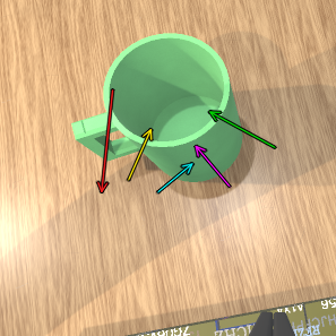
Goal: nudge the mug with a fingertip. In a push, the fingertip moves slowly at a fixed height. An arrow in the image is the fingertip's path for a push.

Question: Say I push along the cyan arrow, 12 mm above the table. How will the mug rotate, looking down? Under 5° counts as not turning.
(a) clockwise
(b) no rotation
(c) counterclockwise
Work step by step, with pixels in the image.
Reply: The push goes from [158, 192] to [192, 164].
In the image, it goes mostly right.
The center of mass is at [177, 122]. Projected to the push's height, it's at [184, 133].
The push's line passes below the center of mass.
Pushing right, below the center of mass, turns it counterclockwise.
Answer: c
